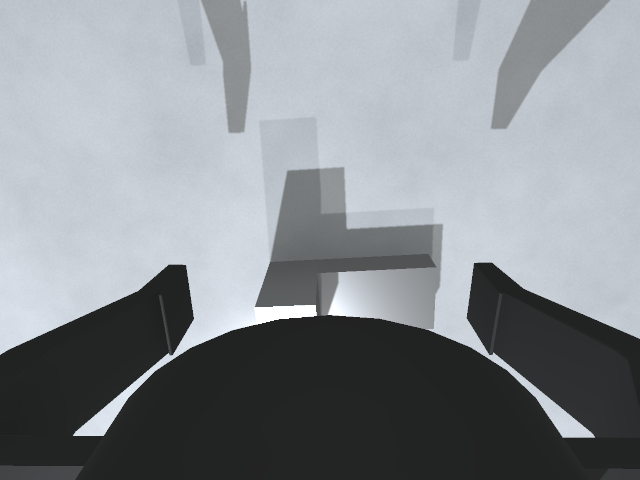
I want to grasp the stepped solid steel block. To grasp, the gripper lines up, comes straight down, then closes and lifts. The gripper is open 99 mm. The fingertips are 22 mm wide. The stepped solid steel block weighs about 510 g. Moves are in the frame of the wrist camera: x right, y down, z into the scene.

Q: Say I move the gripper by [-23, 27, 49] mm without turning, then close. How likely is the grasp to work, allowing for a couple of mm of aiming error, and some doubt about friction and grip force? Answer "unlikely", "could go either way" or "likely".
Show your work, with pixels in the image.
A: Open fingertips: [176, 334] and [383, 334]
Their height above the table: 22 mm
Way in: clear.
The fingers overlap it by 23 mm from their tips.
Width at the pads: 24 mm
Once gripped, the pads press on it head-on.
Weight: about 510 g
Center of mass: [330, 303], 21 mm horizontally from the middle of where it's gripped
The pads can hold that.
Answer: likely
